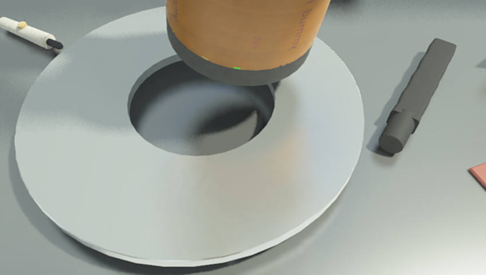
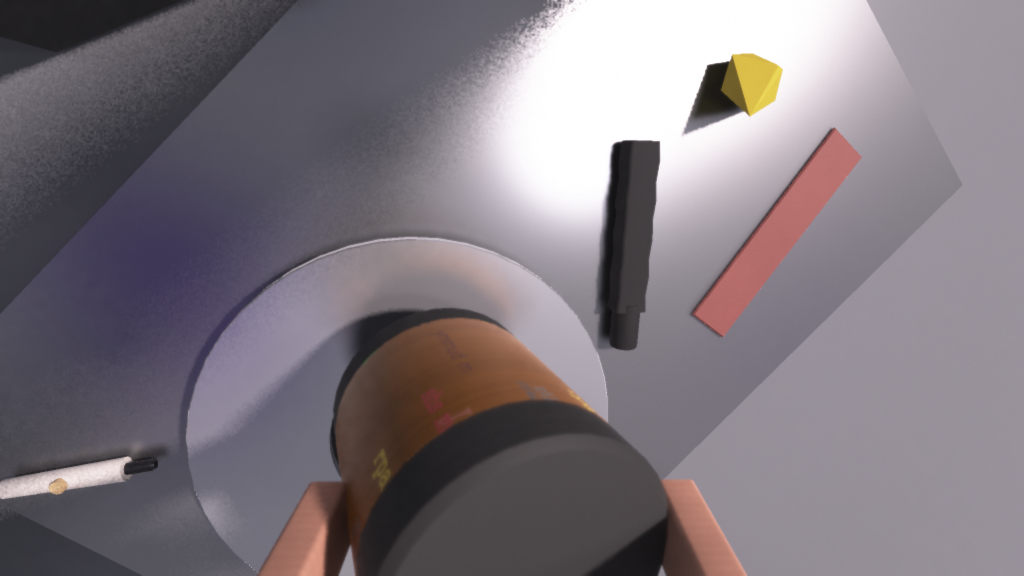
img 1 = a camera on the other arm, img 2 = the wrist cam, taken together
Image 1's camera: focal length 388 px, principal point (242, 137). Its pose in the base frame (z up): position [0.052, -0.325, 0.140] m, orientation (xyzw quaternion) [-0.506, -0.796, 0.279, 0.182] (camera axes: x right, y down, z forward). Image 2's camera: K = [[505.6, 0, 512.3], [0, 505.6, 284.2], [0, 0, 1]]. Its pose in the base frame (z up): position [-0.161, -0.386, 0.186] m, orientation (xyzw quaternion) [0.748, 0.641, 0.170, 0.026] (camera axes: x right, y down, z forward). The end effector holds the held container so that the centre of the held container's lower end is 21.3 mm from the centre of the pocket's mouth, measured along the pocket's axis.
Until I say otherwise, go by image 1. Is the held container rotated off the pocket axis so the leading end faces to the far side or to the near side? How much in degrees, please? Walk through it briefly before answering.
If it were straight, the held container would be seen about 54° from end-on
It's seen about 47° from end-on
Its tail end leans 54 - 47 = 7° to the near side, so its leading end points to the far side
So: far side, 7°
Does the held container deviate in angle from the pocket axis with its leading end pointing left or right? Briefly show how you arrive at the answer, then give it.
Leading end at (239, 32)
10 mm back along its center line: (242, 15)
If it were straight, that would be at (239, 13)
The difference has a component of 2.8 px right
At about 2.33 px/mm, that's 2.8 / 2.33 = 1.2 mm
Its tail end leans asin(1.2 / 10) = 7° that way, so its leading end points left
So: left
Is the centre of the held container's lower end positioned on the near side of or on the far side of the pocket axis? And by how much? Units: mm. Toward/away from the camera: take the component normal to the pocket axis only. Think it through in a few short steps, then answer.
Image 1: leading end at (239, 32), pocket at (201, 96)
Image 2: leading end at (437, 399), pocket at (423, 436)
Let g be the gap along the axis, d the offset away from image 1's camera, and s the offset to the right in image 1
s ≈ 18.6 mm
In image 1 it looks 27.0 mm out along the axis: 0.71 g + 0.7 d - 0.05 s = 27.0
In image 2 it looks -10.7 mm out along the axis: 0.52 g - 0.71 d - 0.47 s = -10.7
Solving: g = 21.3 mm, d = 18.3 mm
So: far side, 18.3 mm
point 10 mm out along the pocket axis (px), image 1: (200, 80)
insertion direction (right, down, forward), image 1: [-0.01, 0.63, 0.78]
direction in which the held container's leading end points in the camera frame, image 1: [-0.14, 0.52, 0.84]
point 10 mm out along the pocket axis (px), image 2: (425, 451)
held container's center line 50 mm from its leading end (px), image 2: (490, 498)
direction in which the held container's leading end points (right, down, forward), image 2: [-0.39, -0.27, 0.88]
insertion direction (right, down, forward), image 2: [-0.22, -0.26, 0.94]
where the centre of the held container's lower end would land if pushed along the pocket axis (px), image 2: (432, 372)
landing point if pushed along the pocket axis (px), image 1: (239, 68)
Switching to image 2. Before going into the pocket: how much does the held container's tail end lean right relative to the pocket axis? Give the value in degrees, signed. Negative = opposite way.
10
